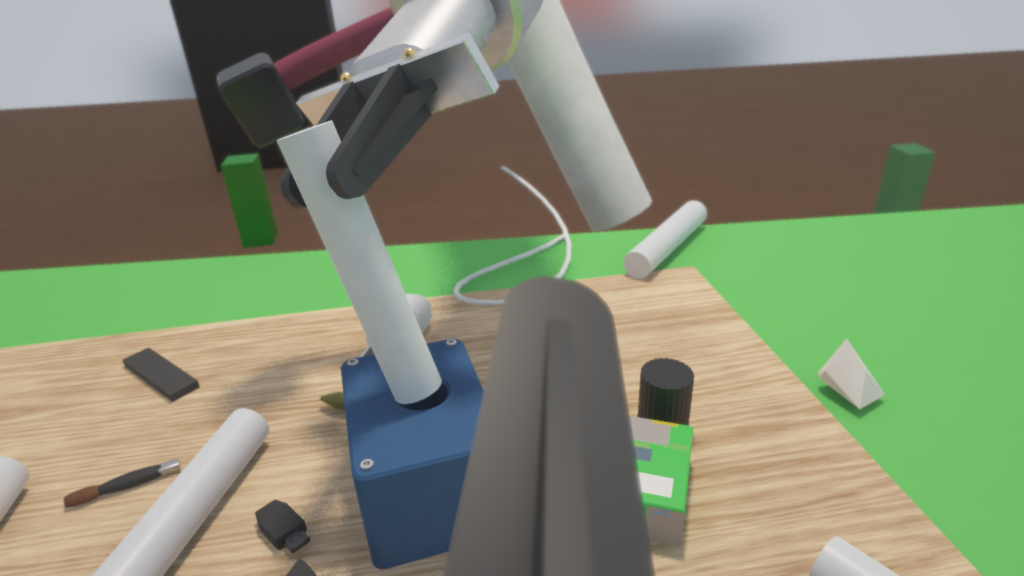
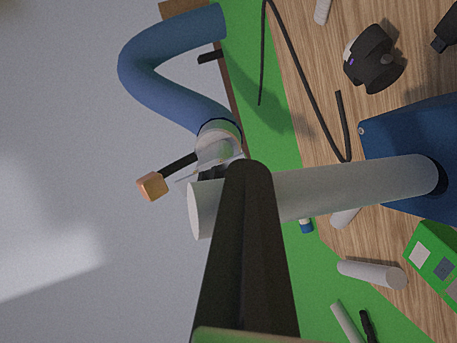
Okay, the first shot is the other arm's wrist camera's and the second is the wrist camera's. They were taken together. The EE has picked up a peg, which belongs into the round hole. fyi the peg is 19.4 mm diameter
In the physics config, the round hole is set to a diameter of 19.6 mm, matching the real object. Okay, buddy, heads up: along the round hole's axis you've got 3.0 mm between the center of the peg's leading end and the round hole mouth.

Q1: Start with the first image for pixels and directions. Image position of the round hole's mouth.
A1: [423, 392]
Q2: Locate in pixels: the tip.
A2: [418, 389]
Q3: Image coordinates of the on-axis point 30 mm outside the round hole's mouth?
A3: [414, 328]
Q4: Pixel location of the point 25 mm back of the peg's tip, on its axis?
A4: [394, 334]
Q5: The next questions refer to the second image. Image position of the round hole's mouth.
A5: [424, 176]
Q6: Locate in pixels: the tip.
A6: [415, 174]
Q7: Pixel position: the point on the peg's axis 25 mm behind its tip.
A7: [374, 181]
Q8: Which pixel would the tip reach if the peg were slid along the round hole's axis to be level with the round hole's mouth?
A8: [421, 172]
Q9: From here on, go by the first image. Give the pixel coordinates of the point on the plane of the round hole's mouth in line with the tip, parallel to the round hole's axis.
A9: [419, 395]
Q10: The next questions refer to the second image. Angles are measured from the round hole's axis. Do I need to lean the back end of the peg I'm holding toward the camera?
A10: No.
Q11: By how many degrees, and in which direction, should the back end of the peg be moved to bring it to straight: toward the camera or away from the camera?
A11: 15.6°, away from the camera
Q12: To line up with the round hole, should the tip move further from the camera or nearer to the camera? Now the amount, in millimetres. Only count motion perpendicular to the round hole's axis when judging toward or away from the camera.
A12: 0.5 mm nearer
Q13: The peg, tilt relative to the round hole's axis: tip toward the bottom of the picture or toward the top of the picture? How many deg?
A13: 7.6° down
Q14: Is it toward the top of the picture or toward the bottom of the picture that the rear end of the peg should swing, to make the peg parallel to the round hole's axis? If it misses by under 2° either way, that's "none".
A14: down
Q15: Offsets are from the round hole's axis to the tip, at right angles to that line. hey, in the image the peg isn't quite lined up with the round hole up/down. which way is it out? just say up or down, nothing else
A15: up
